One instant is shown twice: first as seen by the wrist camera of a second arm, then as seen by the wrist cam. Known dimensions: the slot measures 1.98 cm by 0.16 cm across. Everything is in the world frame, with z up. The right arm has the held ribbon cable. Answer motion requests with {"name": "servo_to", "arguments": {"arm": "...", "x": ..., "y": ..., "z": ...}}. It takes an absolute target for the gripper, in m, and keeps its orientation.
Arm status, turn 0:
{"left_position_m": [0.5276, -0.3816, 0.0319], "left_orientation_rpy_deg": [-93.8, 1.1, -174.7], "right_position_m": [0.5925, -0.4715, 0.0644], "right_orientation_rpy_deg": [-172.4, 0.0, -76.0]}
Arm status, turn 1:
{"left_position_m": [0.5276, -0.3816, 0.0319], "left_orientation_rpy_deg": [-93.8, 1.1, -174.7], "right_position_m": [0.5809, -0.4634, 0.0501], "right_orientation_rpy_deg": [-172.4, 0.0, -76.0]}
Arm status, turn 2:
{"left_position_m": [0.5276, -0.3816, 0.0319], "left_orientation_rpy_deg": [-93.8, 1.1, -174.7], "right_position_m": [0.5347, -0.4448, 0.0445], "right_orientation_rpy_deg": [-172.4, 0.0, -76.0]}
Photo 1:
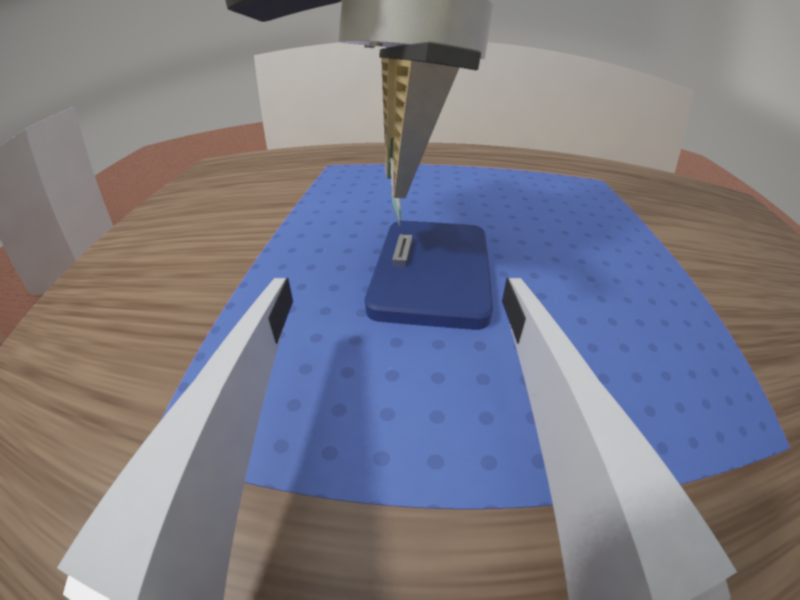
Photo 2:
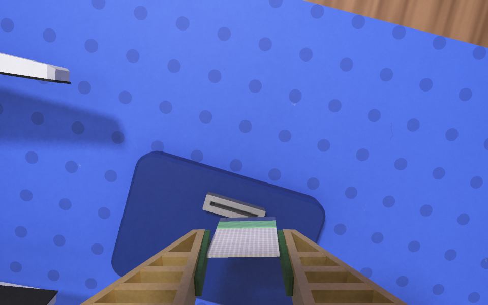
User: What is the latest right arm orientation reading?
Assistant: [-172.4, 0.0, -76.0]
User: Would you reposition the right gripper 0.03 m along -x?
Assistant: {"name": "servo_to", "arguments": {"arm": "right", "x": 0.5047, "y": -0.4448, "z": 0.0445}}
